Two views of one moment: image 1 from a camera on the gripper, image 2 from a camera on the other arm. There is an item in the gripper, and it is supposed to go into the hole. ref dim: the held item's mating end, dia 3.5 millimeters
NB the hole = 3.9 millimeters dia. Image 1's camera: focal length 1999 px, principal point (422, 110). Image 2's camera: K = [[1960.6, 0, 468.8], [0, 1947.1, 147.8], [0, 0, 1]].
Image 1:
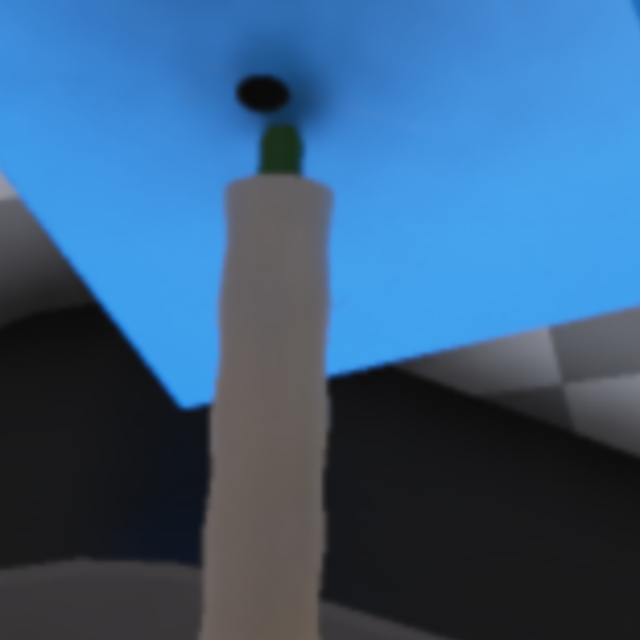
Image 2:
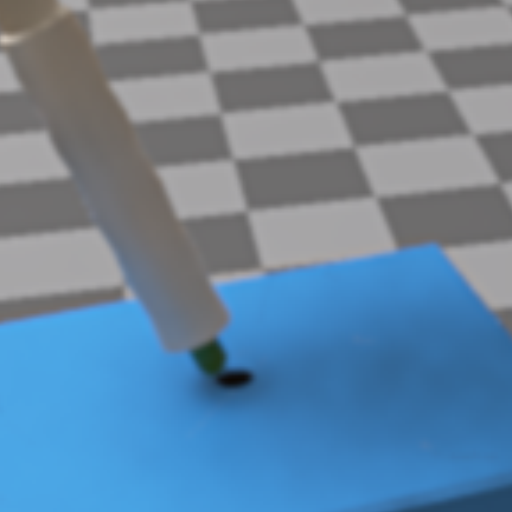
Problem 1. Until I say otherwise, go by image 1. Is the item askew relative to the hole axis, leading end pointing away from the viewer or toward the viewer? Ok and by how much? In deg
toward, 21°

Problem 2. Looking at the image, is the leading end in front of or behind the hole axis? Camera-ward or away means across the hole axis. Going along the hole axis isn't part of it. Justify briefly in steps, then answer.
Image 1: leading end at (282, 130), hole at (262, 93)
Image 2: leading end at (216, 368), hole at (234, 378)
Let g be the gap along the axis, d the offset away from image 1's camera, and s the offset to the right in image 1
s ≈ 1.7 mm
In image 1 it looks 2.6 mm out along the axis: 0.72 g + 0.7 d - 0.01 s = 2.6
In image 2 it looks -1.9 mm across the axis (right is positive): -0.97 d - 0.24 s = -1.9
Solving: g = 2.1 mm, d = 1.5 mm
Answer: behind

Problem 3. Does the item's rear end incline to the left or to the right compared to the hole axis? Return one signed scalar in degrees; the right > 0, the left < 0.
1
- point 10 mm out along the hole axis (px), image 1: (254, 193)
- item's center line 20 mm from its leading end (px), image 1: (270, 390)
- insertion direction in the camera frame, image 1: [0.00, -0.72, 0.70]
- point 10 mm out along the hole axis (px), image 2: (228, 298)
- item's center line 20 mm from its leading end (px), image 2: (135, 216)
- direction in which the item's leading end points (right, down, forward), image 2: [0.38, 0.85, 0.37]
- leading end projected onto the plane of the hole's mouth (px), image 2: (217, 385)
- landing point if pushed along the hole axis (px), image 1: (283, 109)

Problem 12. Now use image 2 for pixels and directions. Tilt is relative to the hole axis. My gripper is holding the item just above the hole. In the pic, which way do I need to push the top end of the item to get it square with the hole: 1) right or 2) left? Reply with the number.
1

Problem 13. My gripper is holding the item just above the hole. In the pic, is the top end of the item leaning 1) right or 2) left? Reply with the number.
2
